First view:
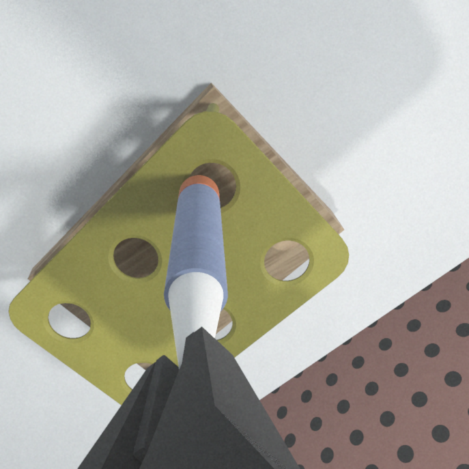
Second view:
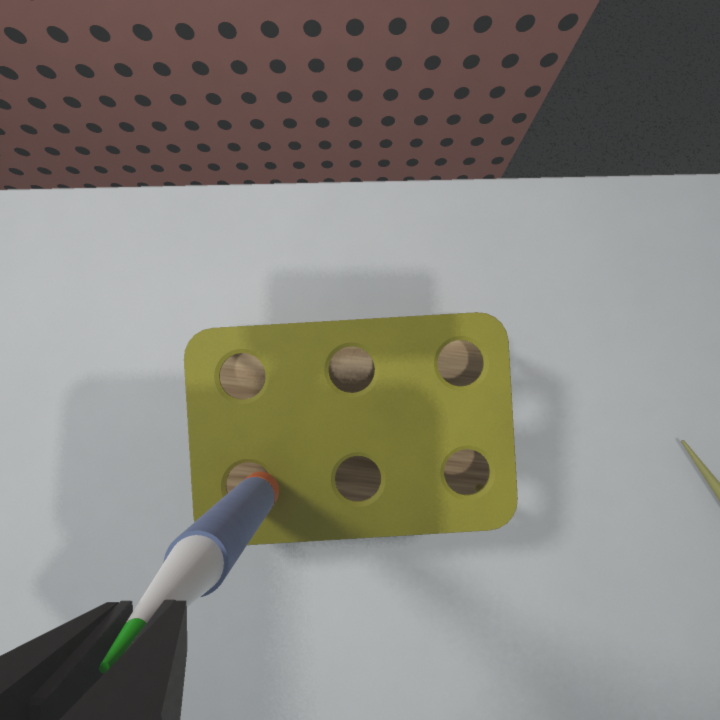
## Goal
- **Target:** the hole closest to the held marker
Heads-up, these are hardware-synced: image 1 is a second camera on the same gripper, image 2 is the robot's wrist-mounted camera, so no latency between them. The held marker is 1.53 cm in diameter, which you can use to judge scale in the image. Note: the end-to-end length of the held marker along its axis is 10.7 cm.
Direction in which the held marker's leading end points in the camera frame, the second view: [-0.01, 0.08, 1.00]
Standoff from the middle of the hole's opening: 0.7 mm
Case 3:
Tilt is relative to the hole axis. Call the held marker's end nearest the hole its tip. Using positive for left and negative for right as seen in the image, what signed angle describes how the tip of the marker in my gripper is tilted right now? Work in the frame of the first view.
3.8°
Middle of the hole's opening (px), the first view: [211, 187]
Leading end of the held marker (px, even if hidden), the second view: [260, 490]
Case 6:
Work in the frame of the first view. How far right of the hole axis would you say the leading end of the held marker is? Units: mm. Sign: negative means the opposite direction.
-4.3
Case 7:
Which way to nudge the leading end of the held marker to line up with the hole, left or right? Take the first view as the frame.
Right
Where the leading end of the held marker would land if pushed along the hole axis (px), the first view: [199, 192]
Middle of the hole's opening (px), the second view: [248, 486]
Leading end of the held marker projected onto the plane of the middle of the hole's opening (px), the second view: [260, 489]
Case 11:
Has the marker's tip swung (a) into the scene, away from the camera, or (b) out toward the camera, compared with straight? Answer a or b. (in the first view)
b
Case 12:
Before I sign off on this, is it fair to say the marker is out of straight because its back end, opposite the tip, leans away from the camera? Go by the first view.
Yes
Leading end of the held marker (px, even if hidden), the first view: [199, 193]
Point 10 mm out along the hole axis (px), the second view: [241, 494]
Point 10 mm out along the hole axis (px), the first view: [210, 195]
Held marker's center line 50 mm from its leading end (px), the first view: [197, 255]
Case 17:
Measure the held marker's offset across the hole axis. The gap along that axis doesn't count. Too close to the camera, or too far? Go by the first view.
Too far.
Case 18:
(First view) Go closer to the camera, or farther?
Closer.
